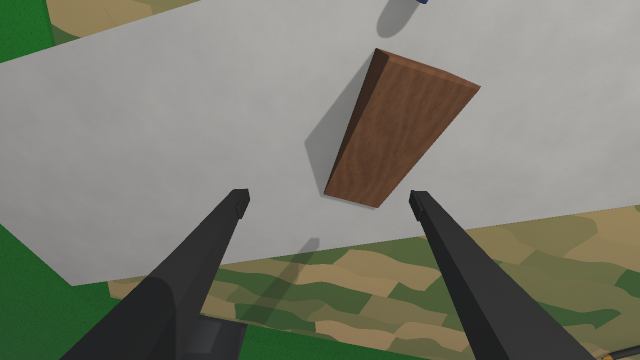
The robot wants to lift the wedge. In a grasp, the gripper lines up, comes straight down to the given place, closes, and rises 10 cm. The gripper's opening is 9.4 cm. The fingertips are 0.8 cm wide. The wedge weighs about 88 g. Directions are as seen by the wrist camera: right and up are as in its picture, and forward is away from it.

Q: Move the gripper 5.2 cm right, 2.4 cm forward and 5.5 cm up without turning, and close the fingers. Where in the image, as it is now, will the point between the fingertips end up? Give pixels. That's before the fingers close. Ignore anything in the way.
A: (404, 112)

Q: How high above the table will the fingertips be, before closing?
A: 1.0 cm

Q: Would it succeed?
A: Yes

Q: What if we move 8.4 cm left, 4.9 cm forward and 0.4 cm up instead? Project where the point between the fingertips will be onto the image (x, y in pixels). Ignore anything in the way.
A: (218, 185)

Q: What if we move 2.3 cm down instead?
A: (328, 233)

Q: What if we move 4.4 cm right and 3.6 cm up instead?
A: (402, 134)

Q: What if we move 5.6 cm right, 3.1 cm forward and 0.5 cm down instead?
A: (406, 200)
